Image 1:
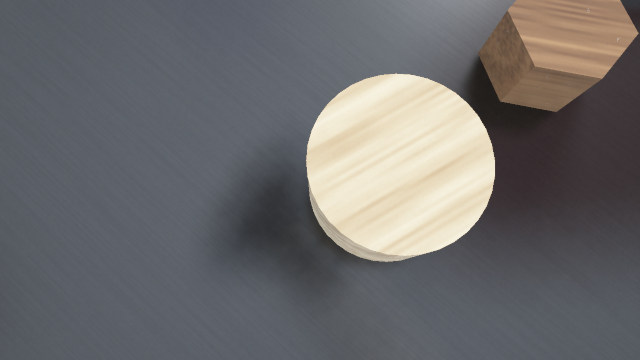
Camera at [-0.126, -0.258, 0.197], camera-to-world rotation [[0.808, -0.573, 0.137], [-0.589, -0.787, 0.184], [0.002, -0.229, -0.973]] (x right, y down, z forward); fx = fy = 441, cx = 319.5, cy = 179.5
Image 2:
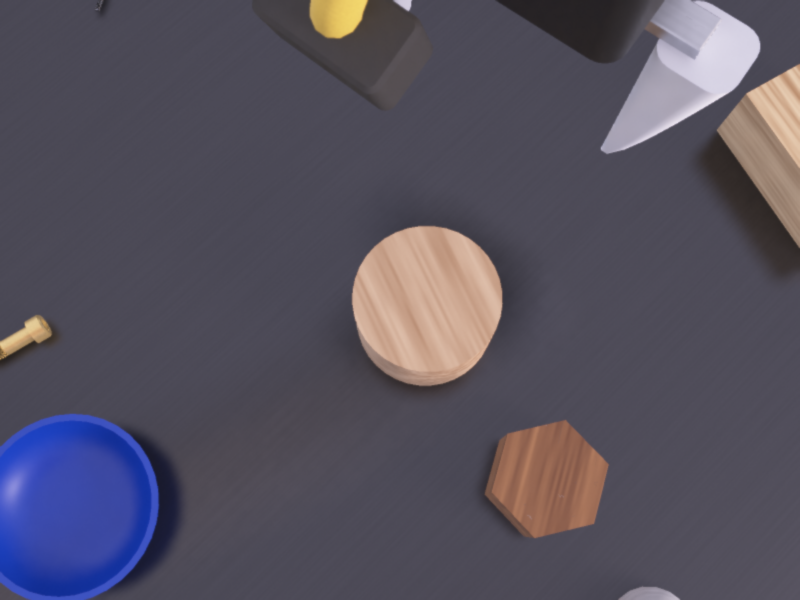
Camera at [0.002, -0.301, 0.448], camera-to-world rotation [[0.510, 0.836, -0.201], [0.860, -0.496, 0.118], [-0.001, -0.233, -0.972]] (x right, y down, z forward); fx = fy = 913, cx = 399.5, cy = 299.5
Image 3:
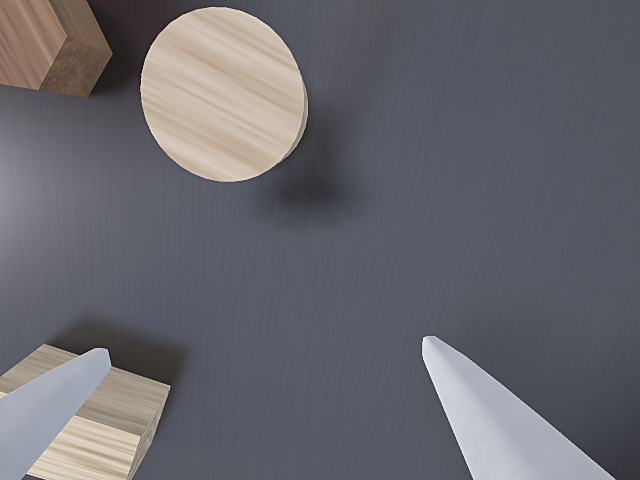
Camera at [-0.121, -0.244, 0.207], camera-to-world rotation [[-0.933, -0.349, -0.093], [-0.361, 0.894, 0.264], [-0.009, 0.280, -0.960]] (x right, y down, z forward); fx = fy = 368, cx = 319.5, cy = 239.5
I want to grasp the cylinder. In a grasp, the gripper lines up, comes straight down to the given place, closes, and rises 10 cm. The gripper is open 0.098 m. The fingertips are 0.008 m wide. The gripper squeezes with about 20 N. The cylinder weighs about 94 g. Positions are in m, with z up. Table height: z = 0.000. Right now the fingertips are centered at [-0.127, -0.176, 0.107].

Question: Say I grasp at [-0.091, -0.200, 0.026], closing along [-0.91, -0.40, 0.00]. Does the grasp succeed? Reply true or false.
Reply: false
